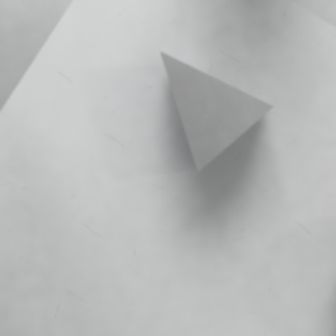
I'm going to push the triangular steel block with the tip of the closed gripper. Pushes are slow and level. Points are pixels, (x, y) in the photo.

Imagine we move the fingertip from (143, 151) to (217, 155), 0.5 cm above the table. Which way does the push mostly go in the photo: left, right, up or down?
right

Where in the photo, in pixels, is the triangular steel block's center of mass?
(210, 112)

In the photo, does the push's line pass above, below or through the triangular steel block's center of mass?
Below it

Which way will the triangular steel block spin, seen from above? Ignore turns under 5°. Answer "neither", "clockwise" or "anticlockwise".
anticlockwise
